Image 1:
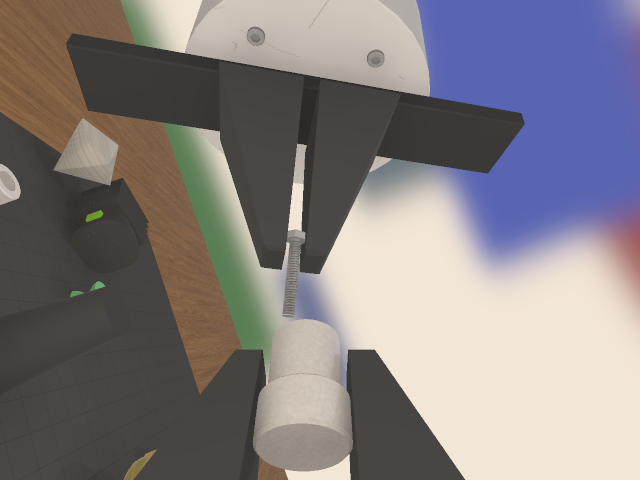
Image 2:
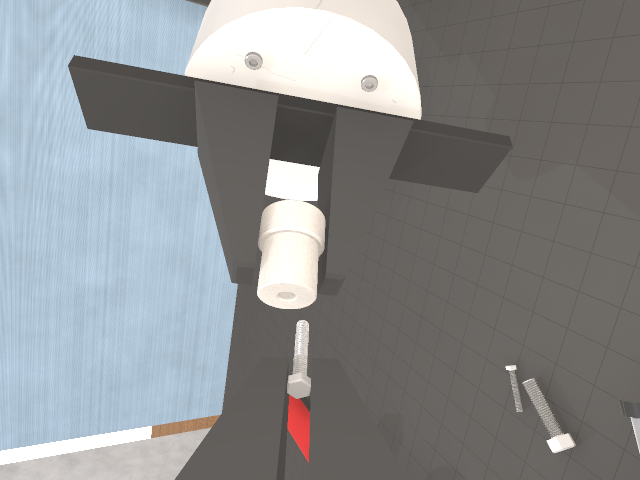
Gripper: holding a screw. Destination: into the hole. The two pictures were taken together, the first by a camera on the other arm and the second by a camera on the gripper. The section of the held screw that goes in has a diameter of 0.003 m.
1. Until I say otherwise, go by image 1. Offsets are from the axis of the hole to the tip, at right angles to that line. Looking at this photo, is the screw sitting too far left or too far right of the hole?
It's sitting too far left.
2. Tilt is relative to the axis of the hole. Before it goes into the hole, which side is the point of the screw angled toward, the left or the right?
It's angled toward the left.
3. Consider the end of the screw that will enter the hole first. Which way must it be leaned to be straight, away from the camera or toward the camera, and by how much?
Toward the camera, 29.9°
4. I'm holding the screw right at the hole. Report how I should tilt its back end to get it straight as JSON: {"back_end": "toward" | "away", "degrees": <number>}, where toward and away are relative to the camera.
{"back_end": "away", "degrees": 29.9}
